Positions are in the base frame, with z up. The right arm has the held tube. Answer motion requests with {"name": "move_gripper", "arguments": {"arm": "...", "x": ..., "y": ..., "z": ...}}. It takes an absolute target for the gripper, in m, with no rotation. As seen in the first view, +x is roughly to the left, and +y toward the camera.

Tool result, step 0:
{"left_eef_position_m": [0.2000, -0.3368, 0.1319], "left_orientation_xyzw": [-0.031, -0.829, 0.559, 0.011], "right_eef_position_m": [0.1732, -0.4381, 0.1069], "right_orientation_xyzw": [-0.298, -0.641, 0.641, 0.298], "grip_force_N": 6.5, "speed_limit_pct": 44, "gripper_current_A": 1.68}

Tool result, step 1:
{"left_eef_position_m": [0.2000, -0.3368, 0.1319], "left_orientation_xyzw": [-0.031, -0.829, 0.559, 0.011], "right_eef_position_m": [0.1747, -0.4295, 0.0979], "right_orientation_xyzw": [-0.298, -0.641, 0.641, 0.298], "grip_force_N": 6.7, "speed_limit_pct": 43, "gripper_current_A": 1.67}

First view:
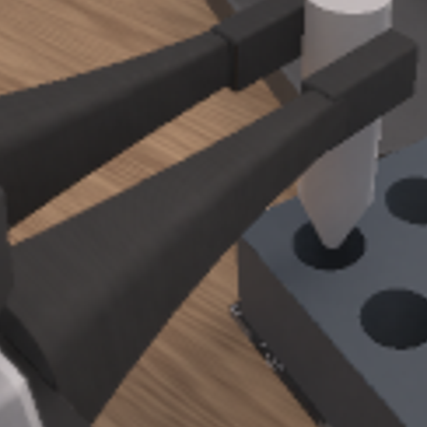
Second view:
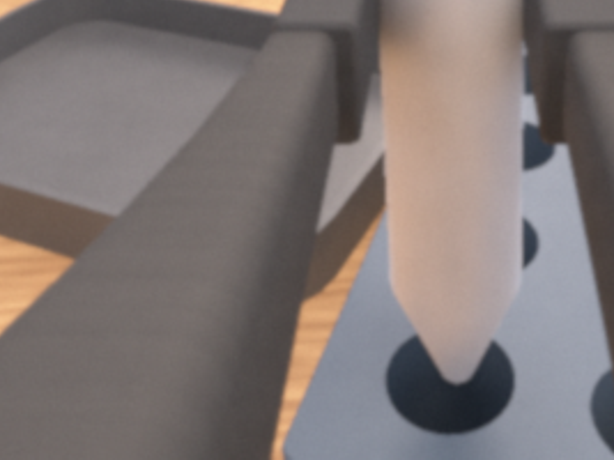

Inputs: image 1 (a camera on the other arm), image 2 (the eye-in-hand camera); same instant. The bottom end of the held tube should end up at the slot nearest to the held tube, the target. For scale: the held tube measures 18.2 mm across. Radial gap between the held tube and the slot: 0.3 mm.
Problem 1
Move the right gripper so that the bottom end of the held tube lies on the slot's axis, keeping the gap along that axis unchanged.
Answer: {"name": "move_gripper", "arguments": {"arm": "right", "x": 0.1753, "y": -0.4303, "z": 0.0979}}
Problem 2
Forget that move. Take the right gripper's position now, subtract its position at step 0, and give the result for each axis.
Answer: [0.0015, 0.0086, -0.0090]
